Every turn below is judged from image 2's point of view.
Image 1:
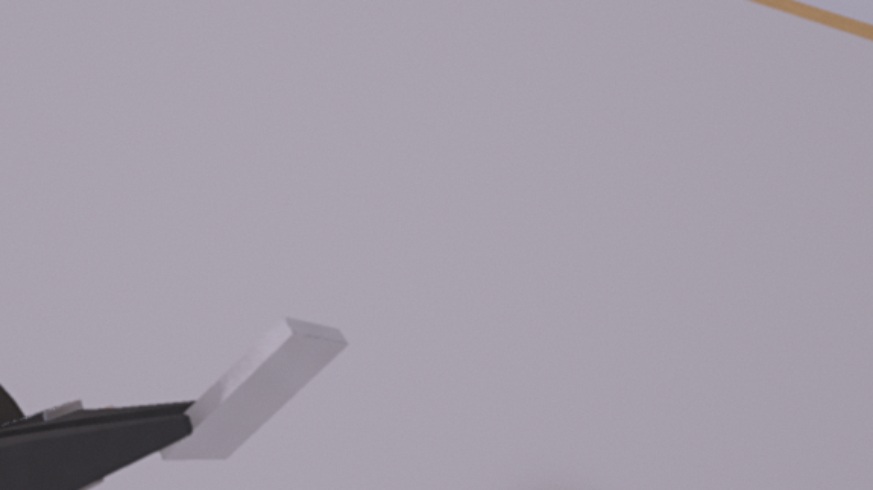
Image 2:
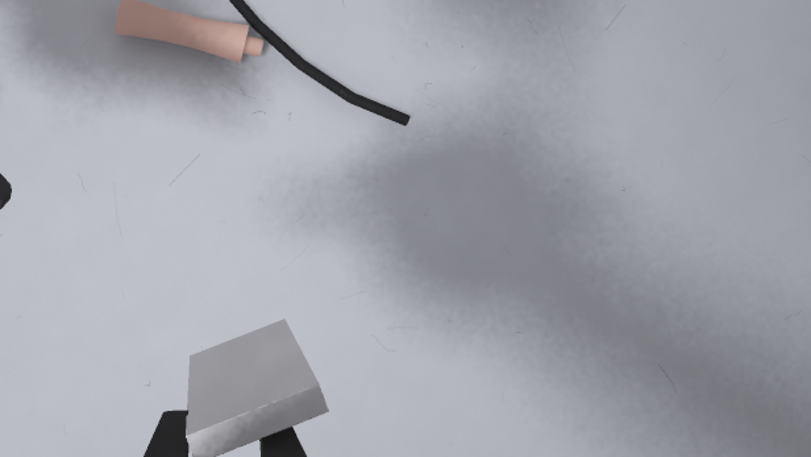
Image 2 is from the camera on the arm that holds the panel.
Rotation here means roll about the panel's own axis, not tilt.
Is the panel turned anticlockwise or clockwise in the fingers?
anticlockwise

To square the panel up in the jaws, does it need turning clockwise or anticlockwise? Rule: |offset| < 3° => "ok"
clockwise

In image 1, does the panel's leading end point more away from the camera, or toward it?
toward
